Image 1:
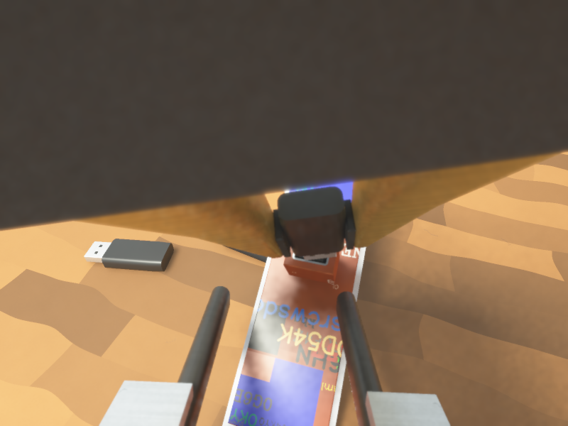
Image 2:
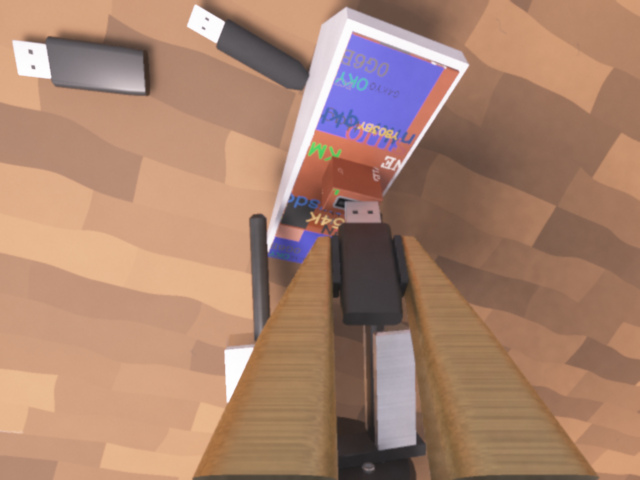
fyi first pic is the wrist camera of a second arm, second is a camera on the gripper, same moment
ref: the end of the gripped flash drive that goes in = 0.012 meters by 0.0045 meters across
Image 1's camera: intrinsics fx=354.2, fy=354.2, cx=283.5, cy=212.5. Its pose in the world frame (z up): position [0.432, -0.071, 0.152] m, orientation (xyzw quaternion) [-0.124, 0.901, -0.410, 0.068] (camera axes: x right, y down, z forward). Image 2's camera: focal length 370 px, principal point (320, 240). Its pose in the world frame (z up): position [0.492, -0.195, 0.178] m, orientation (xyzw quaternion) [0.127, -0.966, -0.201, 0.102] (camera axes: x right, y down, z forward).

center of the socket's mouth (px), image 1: (311, 254)
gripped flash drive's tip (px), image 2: (361, 205)
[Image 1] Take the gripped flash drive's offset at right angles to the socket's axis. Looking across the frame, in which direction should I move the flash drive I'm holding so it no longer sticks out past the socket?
To the left.
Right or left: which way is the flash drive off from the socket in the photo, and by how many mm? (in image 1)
Right, 3.3 mm
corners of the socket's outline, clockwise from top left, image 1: (296, 245), (328, 251), (325, 264), (294, 257)
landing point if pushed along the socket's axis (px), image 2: (361, 204)
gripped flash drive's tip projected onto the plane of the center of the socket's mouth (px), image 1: (319, 253)
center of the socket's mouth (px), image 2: (352, 205)
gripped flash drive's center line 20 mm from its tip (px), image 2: (365, 247)
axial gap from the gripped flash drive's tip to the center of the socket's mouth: 0.2 mm
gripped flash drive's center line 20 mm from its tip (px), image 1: (316, 235)
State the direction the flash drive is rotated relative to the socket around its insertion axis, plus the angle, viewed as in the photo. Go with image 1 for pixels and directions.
counterclockwise, 19°
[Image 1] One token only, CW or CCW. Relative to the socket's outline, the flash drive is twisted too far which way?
CCW
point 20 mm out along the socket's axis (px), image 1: (306, 237)
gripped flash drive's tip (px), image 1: (319, 253)
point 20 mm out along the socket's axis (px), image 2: (355, 247)
